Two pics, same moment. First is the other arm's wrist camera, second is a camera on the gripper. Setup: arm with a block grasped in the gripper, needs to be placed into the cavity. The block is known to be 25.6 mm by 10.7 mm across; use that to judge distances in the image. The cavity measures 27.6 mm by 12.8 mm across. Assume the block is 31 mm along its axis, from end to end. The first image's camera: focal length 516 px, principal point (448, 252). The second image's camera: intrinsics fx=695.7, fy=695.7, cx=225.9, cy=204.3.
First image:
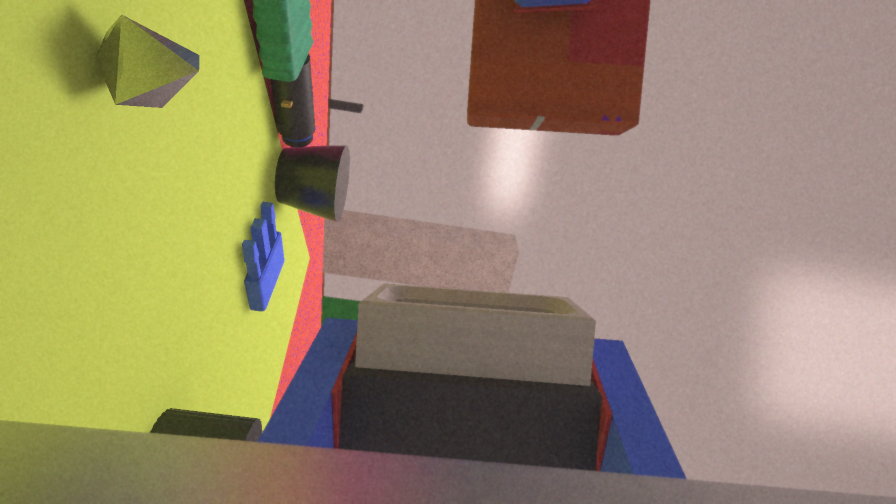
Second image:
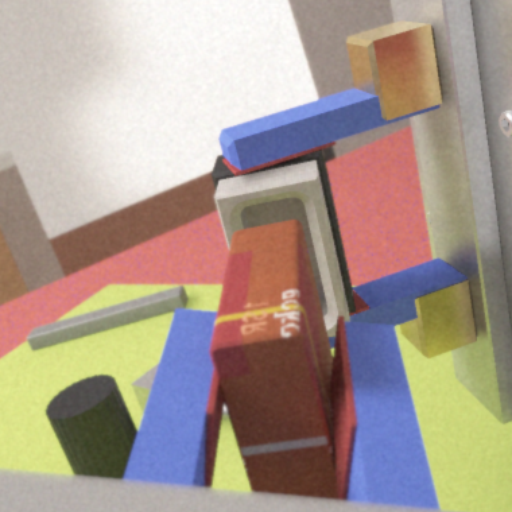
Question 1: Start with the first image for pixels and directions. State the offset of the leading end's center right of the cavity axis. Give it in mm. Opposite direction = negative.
+9.4
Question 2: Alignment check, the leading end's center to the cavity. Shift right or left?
Left
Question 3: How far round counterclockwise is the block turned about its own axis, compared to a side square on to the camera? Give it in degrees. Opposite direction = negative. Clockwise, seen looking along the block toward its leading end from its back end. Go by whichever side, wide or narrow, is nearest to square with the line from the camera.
+8
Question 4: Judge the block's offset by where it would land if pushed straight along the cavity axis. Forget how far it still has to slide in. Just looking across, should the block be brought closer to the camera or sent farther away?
farther away
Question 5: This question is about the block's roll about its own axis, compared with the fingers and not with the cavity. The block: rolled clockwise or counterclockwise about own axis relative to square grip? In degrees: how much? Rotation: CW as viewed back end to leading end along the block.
Counterclockwise, 16 degrees
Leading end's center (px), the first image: (547, 126)
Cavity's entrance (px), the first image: (475, 298)
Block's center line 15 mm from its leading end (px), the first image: (555, 28)
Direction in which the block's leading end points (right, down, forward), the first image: [-0.07, 0.99, 0.08]
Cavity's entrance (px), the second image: (285, 268)
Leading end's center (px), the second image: (283, 297)
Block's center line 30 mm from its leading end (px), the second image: (280, 426)
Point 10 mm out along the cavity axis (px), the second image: (284, 293)
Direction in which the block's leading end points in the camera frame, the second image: [0.09, -0.37, 0.92]
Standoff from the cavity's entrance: 28.6 mm
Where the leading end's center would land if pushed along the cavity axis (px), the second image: (286, 224)
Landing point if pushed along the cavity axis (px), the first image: (533, 305)
